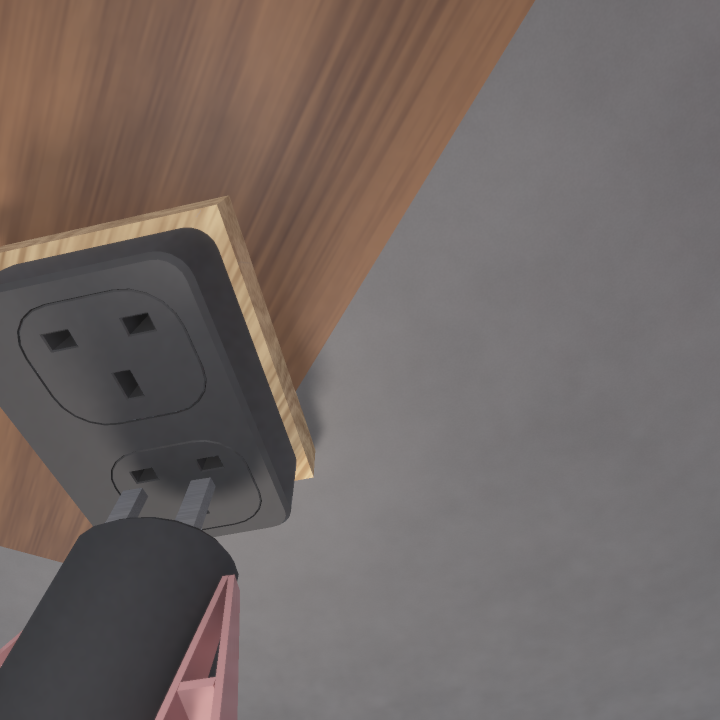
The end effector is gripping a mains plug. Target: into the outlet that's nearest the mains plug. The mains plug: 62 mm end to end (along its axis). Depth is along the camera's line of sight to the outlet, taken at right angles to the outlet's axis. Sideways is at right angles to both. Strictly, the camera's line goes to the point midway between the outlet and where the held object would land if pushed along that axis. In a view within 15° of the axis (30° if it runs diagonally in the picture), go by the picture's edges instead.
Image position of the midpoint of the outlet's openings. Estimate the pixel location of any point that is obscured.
(188, 490)
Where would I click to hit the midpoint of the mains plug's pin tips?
(182, 506)
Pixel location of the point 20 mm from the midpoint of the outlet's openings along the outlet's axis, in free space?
(167, 543)
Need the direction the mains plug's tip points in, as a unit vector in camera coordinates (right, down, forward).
[-0.01, -0.54, 0.84]
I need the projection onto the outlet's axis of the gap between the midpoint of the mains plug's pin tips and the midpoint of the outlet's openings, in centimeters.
0.7
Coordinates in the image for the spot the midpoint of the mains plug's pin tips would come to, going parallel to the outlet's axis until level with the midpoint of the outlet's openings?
(188, 490)
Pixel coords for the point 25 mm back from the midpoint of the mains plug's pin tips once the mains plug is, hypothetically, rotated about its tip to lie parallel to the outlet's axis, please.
(152, 582)
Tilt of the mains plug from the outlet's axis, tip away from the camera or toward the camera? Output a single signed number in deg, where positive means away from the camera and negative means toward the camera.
-3
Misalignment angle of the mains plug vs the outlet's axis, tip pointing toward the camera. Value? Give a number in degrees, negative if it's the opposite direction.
3
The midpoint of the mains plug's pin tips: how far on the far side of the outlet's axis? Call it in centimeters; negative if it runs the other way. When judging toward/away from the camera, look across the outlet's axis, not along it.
0.0
